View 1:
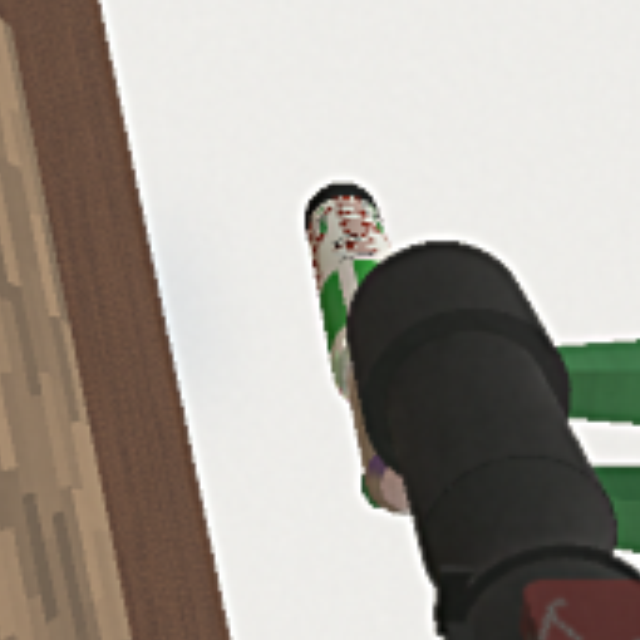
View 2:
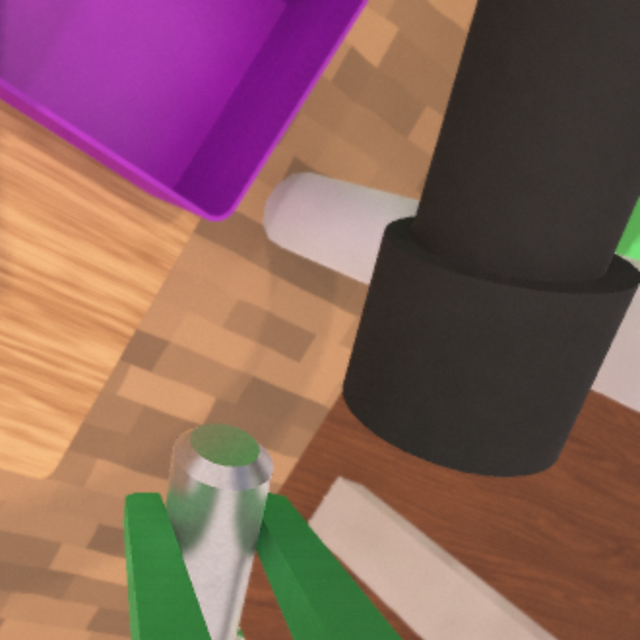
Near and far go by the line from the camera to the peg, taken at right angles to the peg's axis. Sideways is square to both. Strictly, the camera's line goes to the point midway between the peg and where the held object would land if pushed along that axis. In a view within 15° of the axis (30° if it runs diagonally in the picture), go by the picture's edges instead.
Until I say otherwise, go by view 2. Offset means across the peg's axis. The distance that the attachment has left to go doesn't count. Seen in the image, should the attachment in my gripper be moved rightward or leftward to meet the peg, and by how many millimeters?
Leftward, 23.5 mm

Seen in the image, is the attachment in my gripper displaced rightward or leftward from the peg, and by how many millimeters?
Rightward, 23.5 mm
